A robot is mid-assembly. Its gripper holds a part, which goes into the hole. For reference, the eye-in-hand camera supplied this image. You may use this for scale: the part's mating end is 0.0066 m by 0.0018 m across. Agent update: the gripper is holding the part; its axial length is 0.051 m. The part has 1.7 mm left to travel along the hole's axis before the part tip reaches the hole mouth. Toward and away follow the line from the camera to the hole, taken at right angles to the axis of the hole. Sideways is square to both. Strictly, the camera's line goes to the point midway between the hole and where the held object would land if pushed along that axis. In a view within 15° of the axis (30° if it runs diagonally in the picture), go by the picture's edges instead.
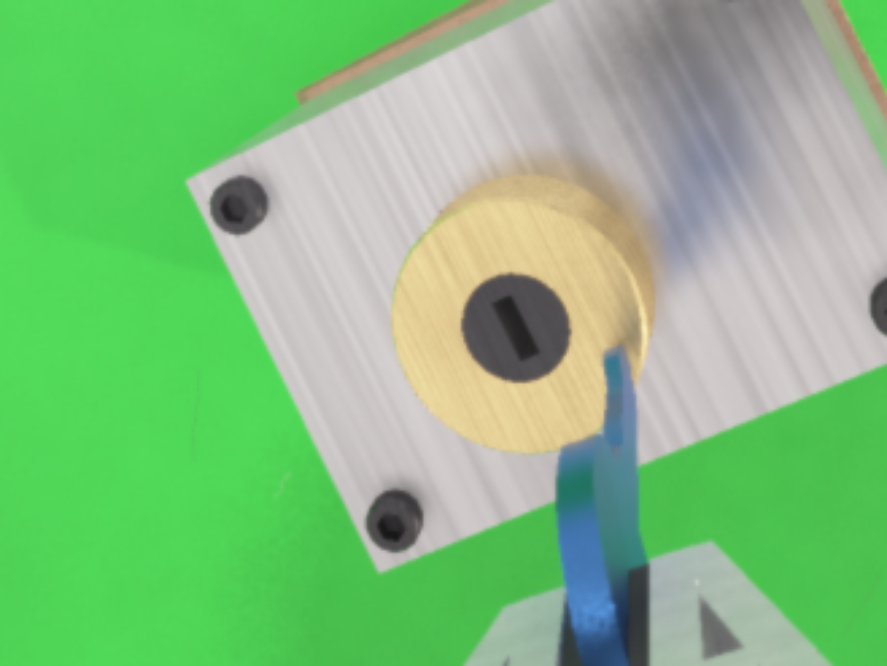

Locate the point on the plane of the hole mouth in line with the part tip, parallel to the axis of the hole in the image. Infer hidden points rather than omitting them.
(622, 352)
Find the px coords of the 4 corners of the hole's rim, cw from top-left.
(491, 302), (511, 294), (540, 353), (520, 361)
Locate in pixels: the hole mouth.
(515, 327)
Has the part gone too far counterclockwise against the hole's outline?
No
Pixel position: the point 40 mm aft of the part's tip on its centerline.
(616, 592)
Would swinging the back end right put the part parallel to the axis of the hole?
no
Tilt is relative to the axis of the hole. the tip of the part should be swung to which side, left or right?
right
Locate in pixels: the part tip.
(619, 360)
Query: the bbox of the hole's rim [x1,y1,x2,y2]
[491, 294, 540, 361]
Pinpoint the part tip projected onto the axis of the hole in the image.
(512, 335)
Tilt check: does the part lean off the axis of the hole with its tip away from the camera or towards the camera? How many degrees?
away, 7.2 degrees
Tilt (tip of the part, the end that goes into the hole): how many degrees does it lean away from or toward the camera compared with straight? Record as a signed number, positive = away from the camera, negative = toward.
7.2°
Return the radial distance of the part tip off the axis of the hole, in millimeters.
12.1 mm
